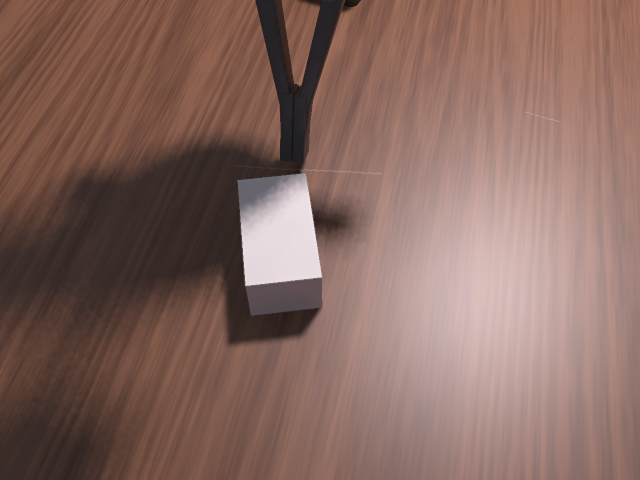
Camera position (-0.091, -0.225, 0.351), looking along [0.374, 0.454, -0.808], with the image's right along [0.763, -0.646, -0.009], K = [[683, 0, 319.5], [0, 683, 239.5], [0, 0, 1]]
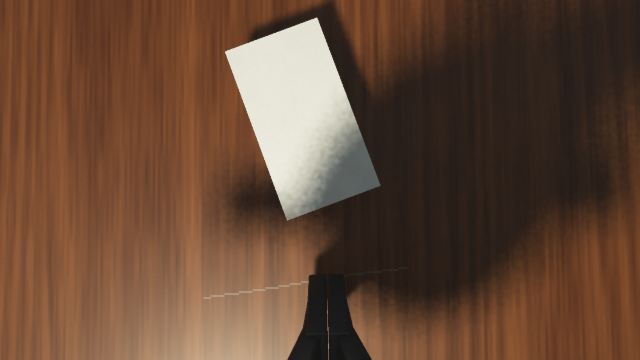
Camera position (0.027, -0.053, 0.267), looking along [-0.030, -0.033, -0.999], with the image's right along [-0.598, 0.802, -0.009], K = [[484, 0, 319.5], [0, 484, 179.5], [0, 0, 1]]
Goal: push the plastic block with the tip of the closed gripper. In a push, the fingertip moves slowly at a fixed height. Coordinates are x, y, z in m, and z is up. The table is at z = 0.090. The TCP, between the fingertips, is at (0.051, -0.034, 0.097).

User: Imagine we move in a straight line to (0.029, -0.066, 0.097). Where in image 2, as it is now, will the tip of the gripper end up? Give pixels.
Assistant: (291, 186)

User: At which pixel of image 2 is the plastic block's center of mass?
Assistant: (303, 124)

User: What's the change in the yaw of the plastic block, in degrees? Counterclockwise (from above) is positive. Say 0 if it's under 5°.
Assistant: -15

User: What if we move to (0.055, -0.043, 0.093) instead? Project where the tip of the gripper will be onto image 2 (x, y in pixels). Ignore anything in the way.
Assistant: (300, 283)

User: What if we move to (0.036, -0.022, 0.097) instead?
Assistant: (379, 276)

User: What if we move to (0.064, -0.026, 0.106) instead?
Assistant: (323, 343)
